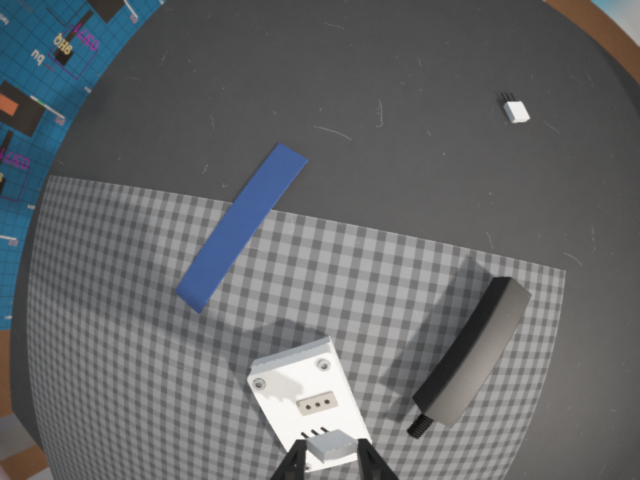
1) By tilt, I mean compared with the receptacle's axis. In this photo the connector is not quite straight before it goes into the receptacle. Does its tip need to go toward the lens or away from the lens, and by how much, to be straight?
Toward the lens, 13°
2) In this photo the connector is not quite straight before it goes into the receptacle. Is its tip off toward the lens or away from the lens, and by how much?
Away from the lens, 13°
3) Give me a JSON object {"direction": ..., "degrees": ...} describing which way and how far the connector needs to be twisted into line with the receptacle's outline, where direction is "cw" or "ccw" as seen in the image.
{"direction": "ccw", "degrees": 21}
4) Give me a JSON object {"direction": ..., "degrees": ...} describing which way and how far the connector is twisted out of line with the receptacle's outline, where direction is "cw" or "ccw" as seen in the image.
{"direction": "cw", "degrees": 21}
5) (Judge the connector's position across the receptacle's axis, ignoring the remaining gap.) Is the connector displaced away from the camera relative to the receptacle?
Yes
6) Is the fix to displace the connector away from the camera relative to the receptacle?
No
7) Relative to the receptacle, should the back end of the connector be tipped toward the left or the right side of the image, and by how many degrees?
Toward the left side, 29 degrees
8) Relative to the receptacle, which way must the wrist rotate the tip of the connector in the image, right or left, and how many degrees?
Right, 29 degrees
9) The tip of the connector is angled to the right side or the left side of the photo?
It is angled to the left side.
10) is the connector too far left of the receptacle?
yes
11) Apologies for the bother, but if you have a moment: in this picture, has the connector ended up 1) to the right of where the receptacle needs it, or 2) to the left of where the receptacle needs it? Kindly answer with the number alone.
2
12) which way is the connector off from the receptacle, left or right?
left
